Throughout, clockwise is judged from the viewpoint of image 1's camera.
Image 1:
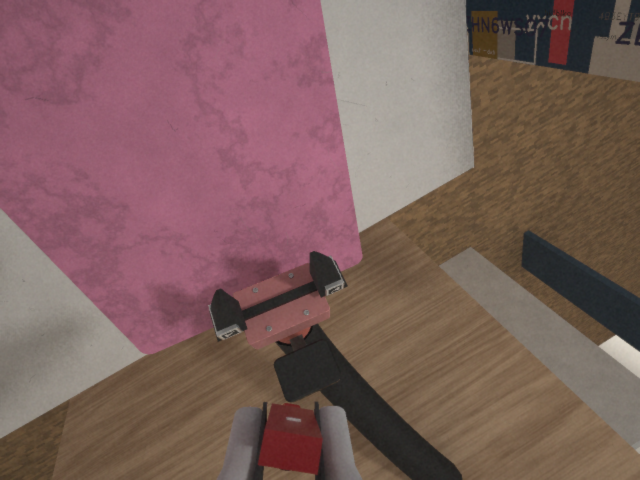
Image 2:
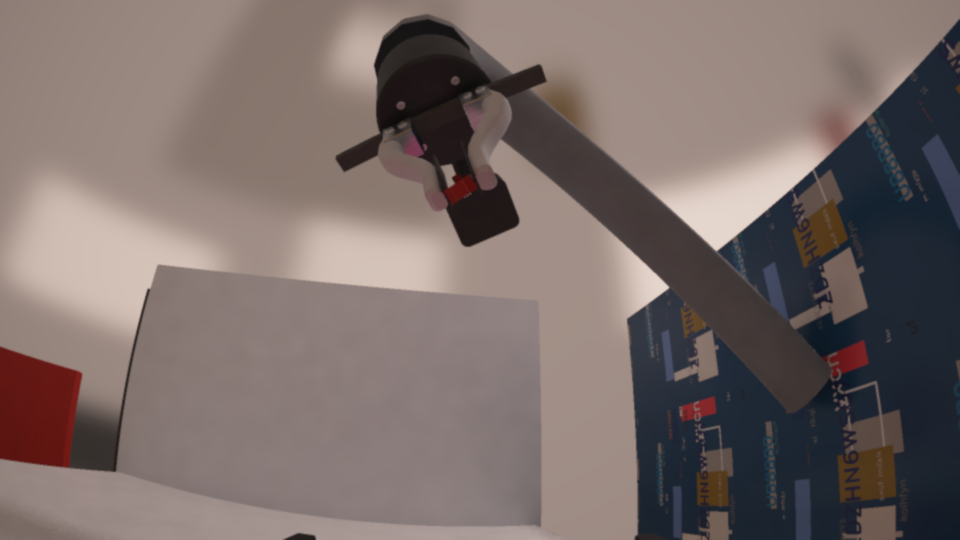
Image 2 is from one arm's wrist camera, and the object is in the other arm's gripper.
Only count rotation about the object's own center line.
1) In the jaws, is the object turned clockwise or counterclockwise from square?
Clockwise
